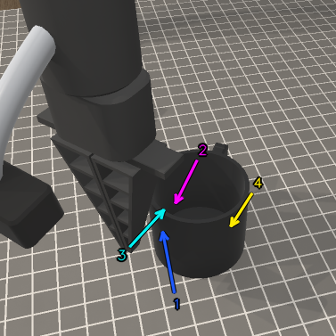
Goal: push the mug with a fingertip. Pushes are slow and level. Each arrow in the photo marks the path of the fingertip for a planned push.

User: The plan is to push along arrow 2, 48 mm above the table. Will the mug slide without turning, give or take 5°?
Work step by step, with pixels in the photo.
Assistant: The push goes from (196, 160) to (175, 202).
In the photo, it goes mostly down.
The center of mass is at (200, 214). Projected to the push's height, it's at (200, 201).
The push's line passes left of the center of mass.
Pushing down, left of the center of mass, turns it counterclockwise.
Answer: No
